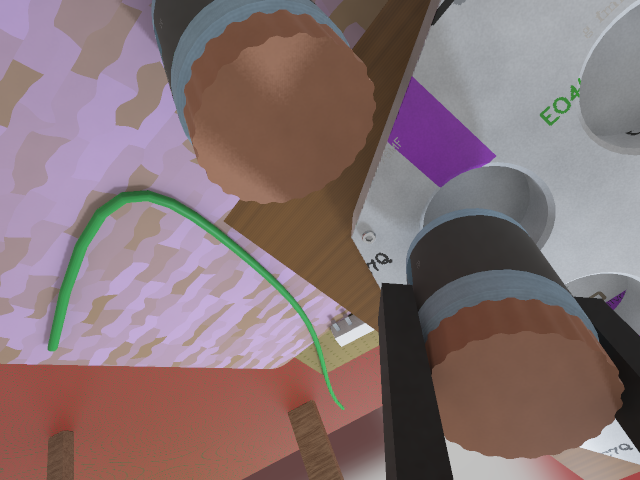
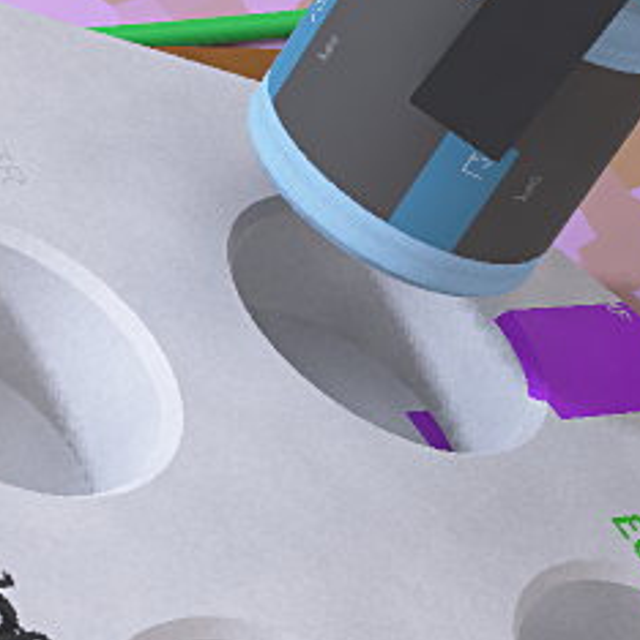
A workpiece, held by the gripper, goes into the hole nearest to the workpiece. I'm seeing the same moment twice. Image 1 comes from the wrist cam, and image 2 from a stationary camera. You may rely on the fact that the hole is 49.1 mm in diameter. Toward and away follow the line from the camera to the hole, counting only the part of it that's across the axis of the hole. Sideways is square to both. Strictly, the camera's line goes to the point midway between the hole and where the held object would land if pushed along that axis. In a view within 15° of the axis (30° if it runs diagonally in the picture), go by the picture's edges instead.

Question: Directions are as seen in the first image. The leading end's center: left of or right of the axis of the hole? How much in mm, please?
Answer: 12.5 mm left
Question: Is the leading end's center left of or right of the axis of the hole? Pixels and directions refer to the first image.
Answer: Left
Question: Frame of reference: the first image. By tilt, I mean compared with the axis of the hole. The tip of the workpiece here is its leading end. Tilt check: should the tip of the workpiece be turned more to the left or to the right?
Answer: left
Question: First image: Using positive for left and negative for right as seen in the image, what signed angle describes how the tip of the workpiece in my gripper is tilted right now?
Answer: -2°
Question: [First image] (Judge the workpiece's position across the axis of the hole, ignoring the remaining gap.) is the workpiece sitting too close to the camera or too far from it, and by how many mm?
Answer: too far from the camera, 3.9 mm
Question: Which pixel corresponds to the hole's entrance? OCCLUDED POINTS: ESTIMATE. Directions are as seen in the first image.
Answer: (485, 225)
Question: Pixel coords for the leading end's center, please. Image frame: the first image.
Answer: (466, 261)
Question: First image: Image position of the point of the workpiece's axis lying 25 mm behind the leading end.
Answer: (480, 299)
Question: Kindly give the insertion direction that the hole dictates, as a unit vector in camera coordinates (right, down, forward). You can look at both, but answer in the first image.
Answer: [0.11, -0.47, 0.87]
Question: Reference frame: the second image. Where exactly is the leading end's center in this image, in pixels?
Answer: (384, 194)
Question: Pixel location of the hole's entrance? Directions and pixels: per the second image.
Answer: (389, 319)
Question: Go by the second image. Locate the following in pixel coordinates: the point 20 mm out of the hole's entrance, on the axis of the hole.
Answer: (459, 220)
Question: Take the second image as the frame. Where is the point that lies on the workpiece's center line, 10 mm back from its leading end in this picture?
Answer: (419, 142)
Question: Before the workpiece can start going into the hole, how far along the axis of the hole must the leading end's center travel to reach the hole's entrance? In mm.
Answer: 12.5 mm
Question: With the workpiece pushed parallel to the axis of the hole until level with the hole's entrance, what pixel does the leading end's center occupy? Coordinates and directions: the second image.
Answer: (342, 256)
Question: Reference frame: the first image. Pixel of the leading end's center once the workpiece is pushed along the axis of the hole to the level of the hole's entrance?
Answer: (459, 245)
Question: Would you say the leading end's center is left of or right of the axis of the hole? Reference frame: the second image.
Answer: Left
